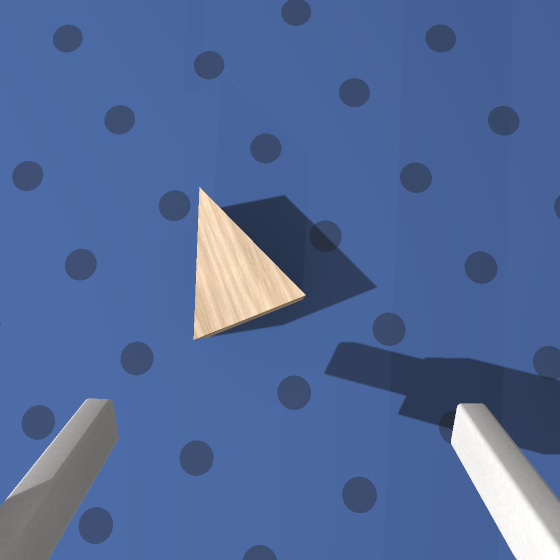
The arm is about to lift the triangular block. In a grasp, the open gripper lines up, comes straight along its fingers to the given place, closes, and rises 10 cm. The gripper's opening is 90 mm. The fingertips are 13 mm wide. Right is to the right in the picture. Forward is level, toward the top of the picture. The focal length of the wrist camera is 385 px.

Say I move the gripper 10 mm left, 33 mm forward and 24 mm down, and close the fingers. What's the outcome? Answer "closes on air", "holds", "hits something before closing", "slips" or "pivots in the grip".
closes on air

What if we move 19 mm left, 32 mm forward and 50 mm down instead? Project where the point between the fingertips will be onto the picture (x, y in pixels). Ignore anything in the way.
(236, 307)

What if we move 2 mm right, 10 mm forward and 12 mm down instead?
(291, 377)

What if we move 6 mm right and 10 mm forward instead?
(304, 385)

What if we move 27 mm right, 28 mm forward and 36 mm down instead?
(358, 317)

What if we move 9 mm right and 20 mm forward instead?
(316, 346)

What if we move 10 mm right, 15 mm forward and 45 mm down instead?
(309, 353)
